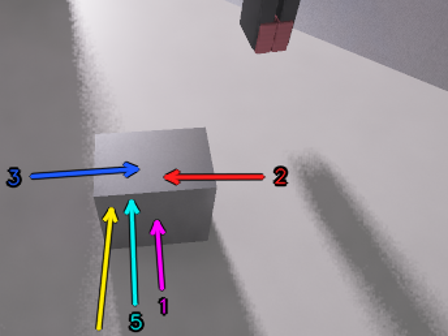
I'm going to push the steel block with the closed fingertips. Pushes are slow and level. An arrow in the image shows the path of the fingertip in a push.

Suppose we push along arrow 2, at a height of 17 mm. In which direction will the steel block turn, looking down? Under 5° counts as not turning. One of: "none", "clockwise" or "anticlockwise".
anticlockwise
